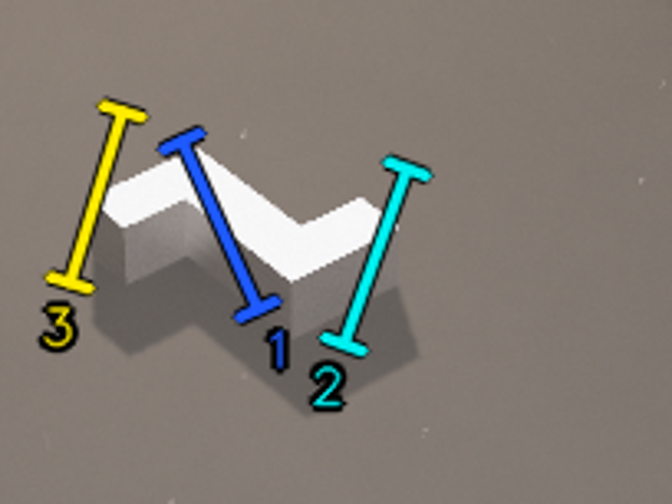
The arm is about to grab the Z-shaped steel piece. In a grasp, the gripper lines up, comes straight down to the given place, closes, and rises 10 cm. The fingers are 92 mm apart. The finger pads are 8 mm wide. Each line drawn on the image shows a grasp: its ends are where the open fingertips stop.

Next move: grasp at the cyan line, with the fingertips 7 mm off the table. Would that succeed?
No
